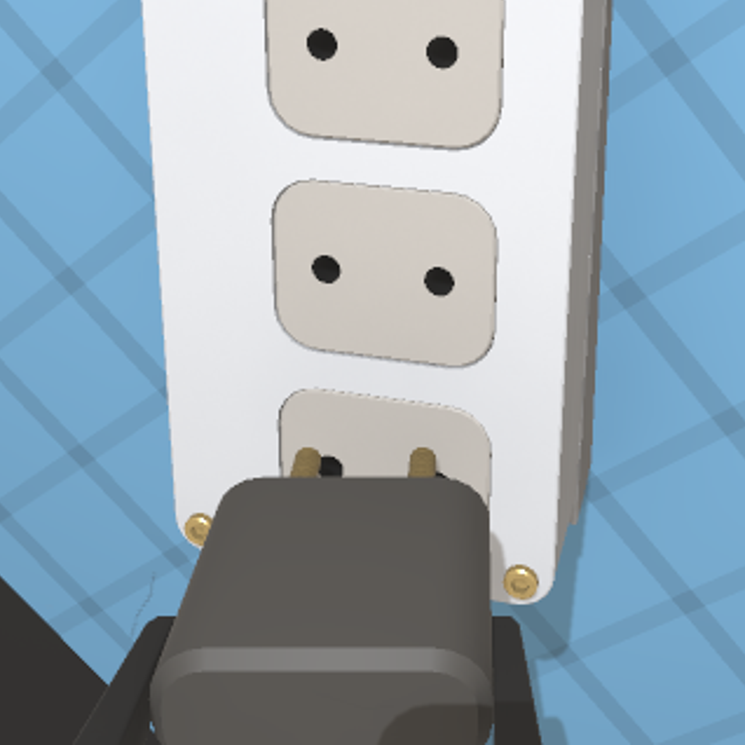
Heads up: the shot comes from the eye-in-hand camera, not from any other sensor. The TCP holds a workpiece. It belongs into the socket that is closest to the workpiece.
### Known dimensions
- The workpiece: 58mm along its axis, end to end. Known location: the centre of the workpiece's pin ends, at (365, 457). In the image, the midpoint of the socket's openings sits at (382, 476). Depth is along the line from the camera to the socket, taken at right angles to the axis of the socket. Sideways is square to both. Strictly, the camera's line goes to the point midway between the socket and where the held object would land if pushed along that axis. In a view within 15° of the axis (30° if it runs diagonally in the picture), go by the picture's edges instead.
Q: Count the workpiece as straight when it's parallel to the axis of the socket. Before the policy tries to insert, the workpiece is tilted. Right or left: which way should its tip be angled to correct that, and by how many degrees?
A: Right, 12 degrees
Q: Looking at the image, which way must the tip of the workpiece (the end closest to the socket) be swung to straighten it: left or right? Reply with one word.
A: right
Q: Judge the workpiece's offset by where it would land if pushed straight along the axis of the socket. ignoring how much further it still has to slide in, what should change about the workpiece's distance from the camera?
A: make it farther
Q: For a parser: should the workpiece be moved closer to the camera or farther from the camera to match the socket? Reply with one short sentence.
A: It should be moved farther from the camera.
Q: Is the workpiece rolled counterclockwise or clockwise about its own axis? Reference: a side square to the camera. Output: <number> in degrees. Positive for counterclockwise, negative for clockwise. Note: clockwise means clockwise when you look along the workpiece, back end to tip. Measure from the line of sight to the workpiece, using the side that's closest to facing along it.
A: 10
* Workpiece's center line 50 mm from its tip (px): (328, 670)
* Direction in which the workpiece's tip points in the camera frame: [0.00, -0.30, 0.95]
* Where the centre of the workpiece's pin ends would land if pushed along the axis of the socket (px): (373, 444)
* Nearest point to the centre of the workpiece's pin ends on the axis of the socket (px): (375, 489)
